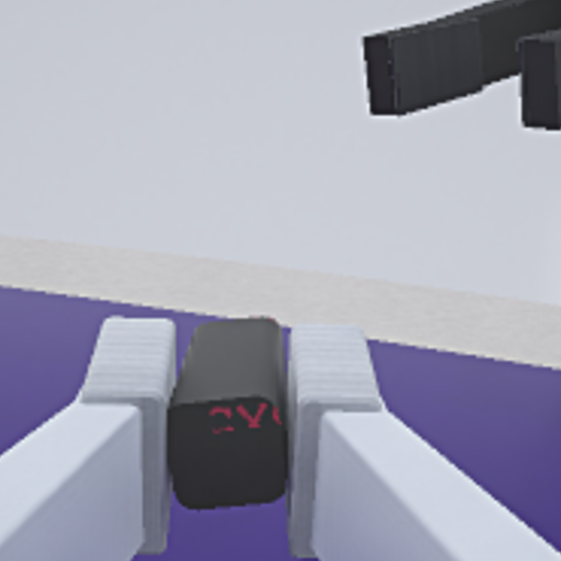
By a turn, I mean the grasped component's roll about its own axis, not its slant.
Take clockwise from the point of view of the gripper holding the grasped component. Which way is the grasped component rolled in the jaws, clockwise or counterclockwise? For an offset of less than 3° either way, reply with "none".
Counterclockwise
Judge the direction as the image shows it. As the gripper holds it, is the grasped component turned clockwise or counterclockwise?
Counterclockwise
